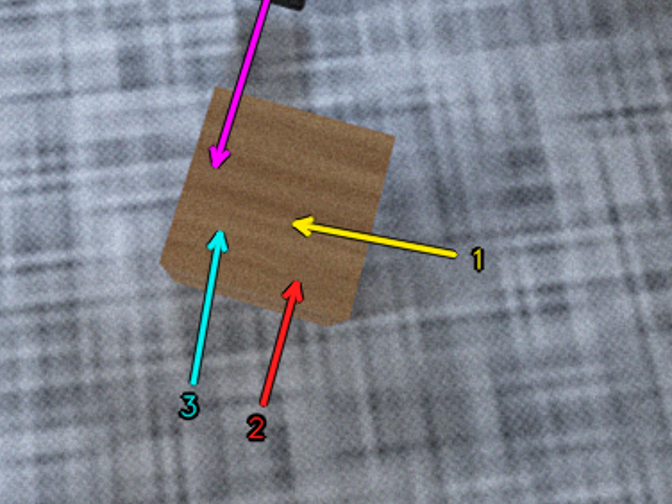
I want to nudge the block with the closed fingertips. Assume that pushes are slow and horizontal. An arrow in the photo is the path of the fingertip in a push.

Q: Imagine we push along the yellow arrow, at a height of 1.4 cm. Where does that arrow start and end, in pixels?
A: From (454, 254) to (295, 224)

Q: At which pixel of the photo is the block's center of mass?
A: (275, 215)

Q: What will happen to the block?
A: It slides along with almost no turn.
